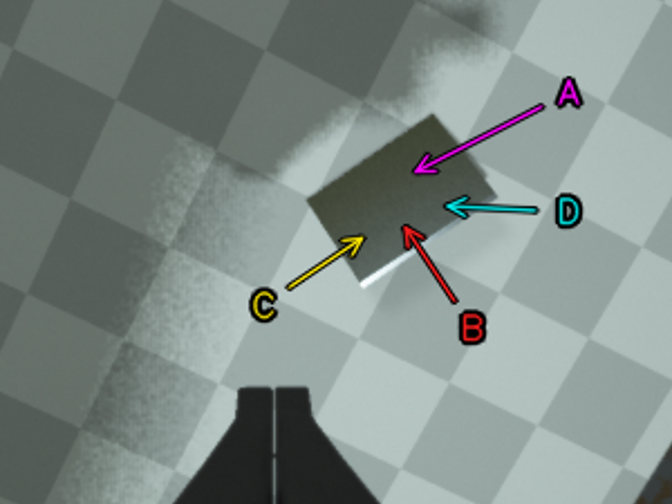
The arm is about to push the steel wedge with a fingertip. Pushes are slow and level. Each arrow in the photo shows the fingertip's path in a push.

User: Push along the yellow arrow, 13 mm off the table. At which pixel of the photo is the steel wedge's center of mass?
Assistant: (403, 207)

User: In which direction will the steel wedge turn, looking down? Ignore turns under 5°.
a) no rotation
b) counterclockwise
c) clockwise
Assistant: a
